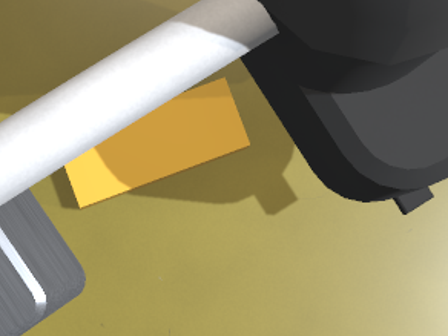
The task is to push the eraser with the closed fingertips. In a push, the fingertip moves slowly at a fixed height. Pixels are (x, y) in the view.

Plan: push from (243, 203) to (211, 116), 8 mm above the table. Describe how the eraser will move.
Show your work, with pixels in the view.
In the view, it goes mostly up.
The center of mass is at (152, 144).
The push's line passes right of the center of mass.
Pushing up, right of the center of mass, turns it counterclockwise.
Answer: It slides, and turns counterclockwise by about 30° (seen from above).
